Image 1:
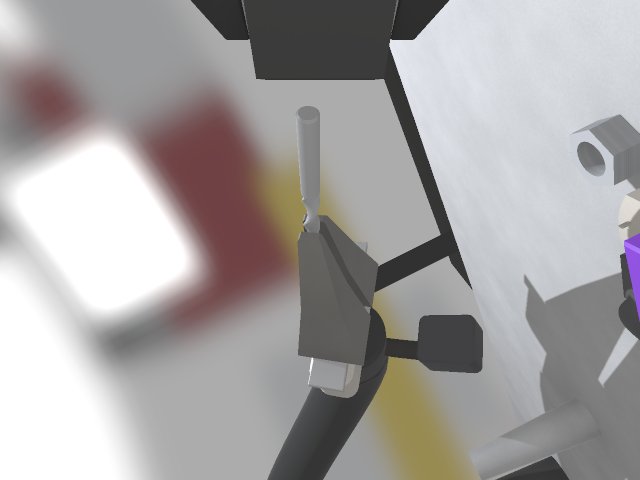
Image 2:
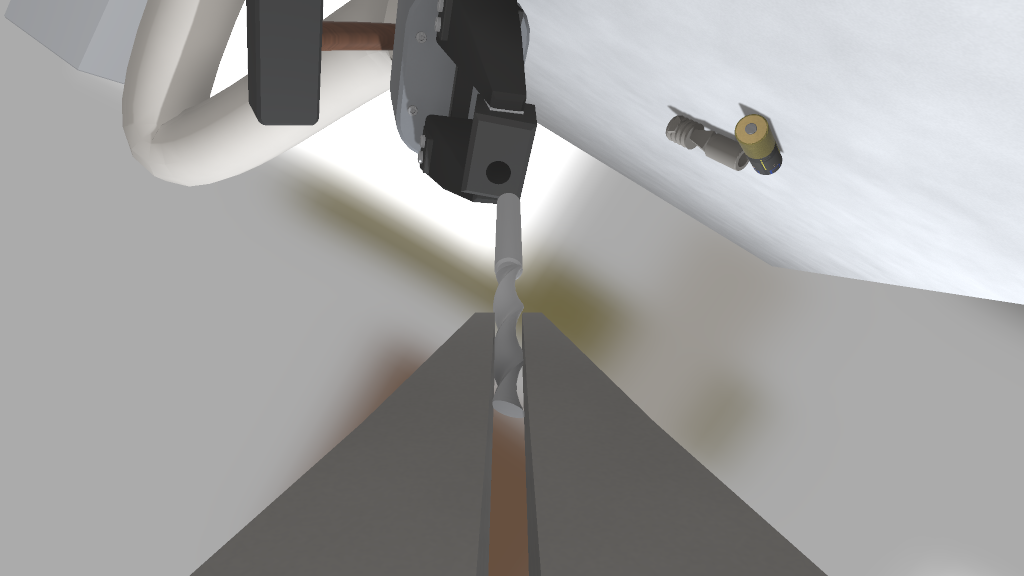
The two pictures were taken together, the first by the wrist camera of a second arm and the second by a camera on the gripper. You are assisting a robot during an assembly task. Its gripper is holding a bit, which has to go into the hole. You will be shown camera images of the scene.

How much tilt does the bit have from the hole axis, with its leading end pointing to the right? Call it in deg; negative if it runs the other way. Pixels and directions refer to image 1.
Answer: 0
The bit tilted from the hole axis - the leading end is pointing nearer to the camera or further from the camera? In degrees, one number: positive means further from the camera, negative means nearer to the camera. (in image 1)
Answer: 0
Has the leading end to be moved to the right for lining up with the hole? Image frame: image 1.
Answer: no
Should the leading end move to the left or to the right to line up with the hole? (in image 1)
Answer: left
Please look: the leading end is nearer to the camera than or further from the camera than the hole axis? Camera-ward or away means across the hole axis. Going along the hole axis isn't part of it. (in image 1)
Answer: further
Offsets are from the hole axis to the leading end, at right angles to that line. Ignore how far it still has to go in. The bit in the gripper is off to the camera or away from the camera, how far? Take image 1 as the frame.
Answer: Away from the camera, 3.6 mm.
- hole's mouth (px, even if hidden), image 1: [303, 52]
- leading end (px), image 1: [307, 112]
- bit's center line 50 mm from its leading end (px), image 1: [310, 204]
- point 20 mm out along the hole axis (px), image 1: [305, 111]
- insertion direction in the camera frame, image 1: [0.00, -0.49, -0.87]
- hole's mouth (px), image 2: [498, 172]
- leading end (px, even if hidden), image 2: [508, 202]
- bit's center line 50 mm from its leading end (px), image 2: [508, 287]
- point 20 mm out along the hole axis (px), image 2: [497, 196]
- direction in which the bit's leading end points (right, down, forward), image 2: [0.00, -0.53, 0.85]
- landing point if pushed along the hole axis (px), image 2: [508, 173]
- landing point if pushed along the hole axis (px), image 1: [305, 42]
